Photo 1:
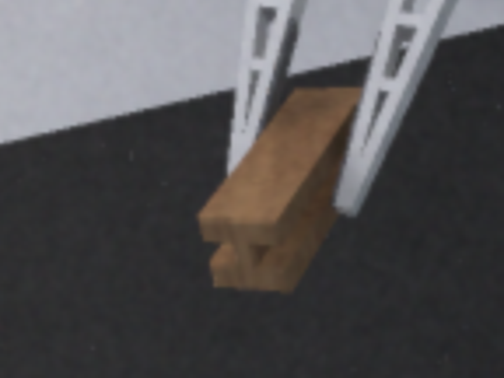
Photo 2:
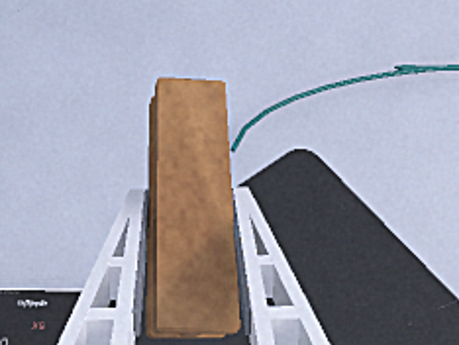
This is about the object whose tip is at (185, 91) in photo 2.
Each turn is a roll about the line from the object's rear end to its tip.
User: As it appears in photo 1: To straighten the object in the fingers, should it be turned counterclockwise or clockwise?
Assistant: clockwise
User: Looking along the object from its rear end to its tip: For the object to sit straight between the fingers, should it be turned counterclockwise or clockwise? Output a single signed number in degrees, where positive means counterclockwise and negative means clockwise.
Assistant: 11
